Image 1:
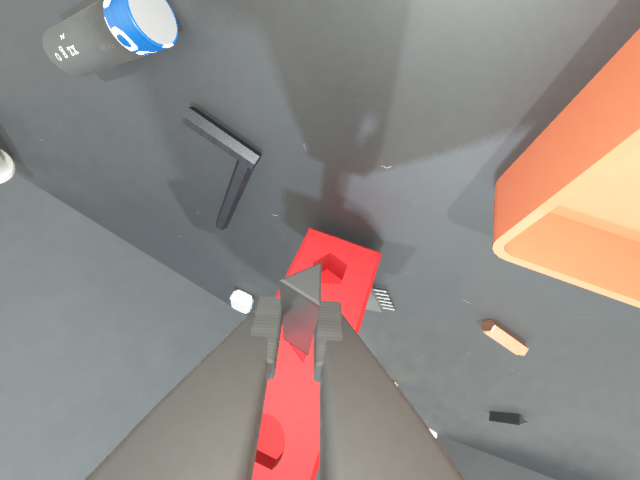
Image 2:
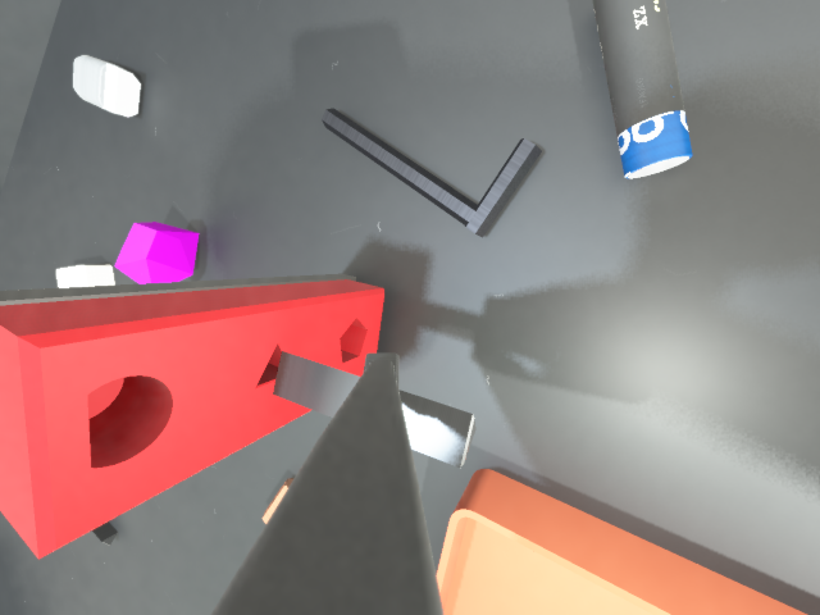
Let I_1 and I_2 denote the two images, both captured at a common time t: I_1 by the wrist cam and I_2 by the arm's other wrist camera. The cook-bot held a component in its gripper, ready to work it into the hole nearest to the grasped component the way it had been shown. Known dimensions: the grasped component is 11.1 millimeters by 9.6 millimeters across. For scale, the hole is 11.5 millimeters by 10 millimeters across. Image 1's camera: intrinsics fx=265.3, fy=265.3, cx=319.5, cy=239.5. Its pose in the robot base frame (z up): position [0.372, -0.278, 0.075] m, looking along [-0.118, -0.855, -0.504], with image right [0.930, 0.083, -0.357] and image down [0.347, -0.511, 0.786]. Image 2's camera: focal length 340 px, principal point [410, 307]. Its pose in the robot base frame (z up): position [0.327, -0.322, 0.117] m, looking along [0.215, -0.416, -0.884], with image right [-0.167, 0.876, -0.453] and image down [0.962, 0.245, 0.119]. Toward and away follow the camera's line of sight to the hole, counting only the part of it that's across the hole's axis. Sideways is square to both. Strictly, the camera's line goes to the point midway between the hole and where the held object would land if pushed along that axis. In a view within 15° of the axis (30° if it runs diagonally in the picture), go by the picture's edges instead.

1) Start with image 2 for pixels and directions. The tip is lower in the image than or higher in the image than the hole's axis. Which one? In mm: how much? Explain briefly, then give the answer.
Tip at [284, 370], hole at [276, 367]
Gap along the axis ≈ 2.7 mm
Pushed straight in, it lands at [277, 367]
Its miss has a component of 0.5 px toward the top of the picture
Scale that way ≈ 4.07 px/mm
Offset = 0.5 / 4.07 = 0.1 mm
So: 0.1 mm higher
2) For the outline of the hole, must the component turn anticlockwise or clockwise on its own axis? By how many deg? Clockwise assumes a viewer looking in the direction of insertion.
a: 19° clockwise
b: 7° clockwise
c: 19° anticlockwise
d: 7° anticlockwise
a
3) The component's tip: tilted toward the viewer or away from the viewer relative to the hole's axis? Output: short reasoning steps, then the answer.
Tip at [284, 370]
30 mm back along its center line: [389, 407]
If it were straight, that would be at [384, 412]
The difference has a component of 3.6 px away from the viewer
At about 1.78 px/mm, that's 3.6 / 1.78 = 2.0 mm
Its rear end leans asin(2.0 / 30) = 4° that way, so its tip points toward the viewer
So: Toward
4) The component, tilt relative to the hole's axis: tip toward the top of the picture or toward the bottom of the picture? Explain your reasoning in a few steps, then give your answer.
Tip at [284, 370]
30 mm back along its center line: [389, 407]
If it were straight, that would be at [384, 412]
The difference has a component of 6.0 px toward the top of the picture
At about 4.72 px/mm, that's 6.0 / 4.72 = 1.3 mm
Its rear end leans asin(1.3 / 30) = 2° that way, so its tip points toward the bottom of the picture
So: Down
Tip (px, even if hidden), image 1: [300, 340]
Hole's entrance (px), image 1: [300, 341]
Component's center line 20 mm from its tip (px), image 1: [302, 322]
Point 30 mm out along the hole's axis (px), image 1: [300, 322]
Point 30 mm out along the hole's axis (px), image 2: [373, 408]
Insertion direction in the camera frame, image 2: [-0.88, -0.22, 0.42]
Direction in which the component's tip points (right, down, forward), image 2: [-0.91, -0.21, 0.35]
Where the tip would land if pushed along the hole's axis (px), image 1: [300, 341]
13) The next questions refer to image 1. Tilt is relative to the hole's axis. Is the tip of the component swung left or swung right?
It's swung left.
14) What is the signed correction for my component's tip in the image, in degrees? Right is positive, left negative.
2°
